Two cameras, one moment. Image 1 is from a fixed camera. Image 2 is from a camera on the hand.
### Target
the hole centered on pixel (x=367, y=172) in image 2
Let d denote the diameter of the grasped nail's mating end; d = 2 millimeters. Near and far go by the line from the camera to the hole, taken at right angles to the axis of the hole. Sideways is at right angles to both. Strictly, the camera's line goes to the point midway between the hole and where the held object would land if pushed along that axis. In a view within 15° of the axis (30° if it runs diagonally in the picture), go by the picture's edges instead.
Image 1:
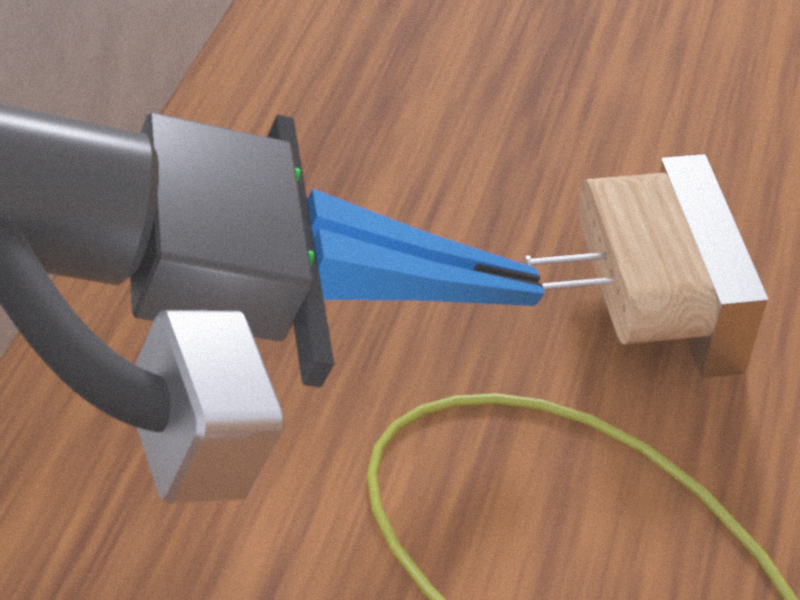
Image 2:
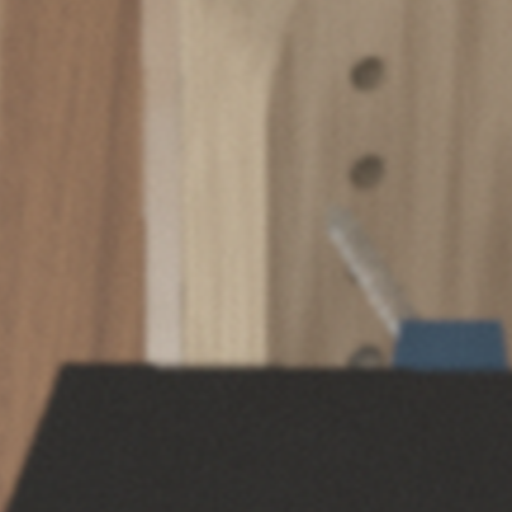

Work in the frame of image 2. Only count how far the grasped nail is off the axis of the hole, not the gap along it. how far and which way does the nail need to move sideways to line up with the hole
3.4 mm right
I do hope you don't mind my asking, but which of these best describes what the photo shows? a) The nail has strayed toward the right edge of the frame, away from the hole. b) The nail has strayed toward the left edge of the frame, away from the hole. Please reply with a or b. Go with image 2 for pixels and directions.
b
